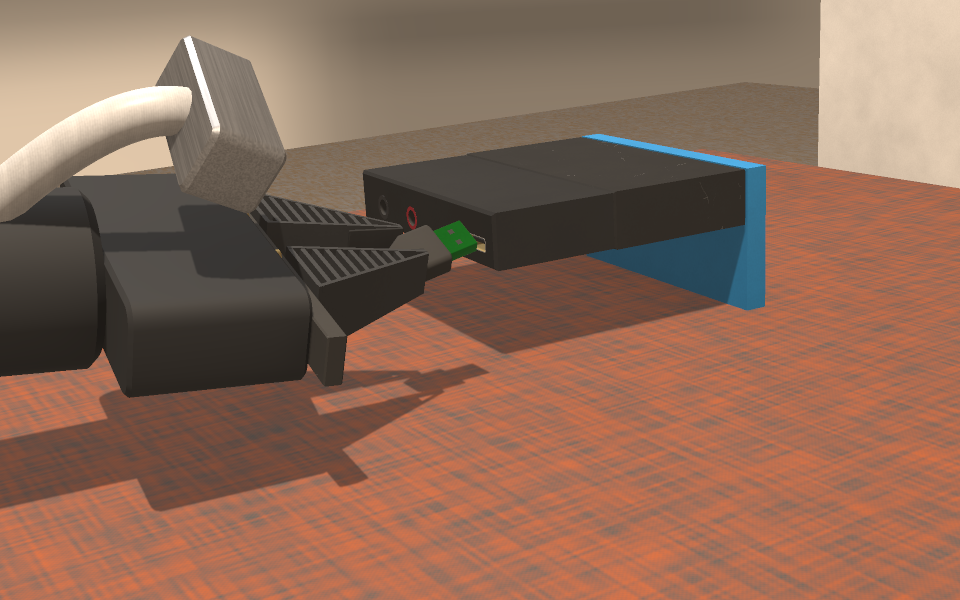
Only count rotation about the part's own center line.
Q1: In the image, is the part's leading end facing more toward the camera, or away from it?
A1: Away
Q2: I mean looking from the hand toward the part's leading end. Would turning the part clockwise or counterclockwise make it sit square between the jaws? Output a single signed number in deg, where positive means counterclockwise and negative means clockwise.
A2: 22.6
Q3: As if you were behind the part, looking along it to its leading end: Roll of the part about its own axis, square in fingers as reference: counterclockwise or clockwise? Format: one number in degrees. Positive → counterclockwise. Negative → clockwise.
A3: -22.6
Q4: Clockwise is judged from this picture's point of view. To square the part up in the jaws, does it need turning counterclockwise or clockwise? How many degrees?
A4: Counterclockwise, 22.6°
